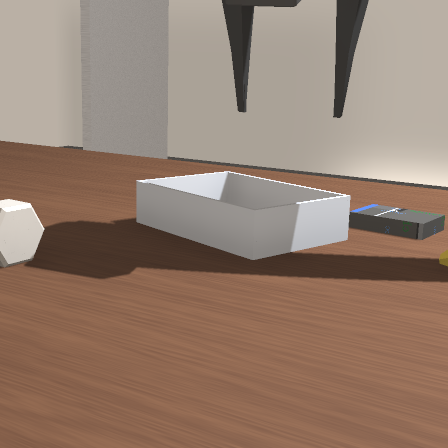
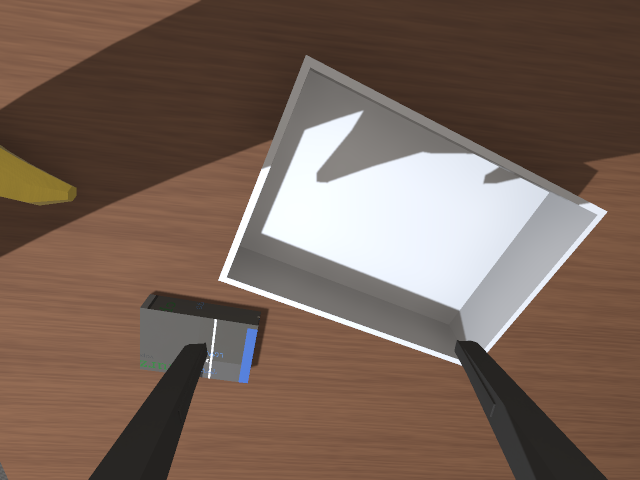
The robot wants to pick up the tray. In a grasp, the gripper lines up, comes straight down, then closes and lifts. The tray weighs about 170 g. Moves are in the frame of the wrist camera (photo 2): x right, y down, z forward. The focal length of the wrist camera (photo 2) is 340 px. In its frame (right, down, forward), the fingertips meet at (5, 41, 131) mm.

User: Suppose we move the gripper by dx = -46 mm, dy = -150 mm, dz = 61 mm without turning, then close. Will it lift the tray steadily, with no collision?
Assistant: No.

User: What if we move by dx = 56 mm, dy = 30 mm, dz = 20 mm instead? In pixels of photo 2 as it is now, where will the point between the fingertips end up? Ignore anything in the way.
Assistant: (456, 399)

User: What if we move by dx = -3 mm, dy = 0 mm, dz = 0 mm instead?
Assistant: (325, 346)

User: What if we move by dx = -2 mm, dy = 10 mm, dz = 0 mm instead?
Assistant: (327, 372)

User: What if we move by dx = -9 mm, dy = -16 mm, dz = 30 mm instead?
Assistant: (312, 293)
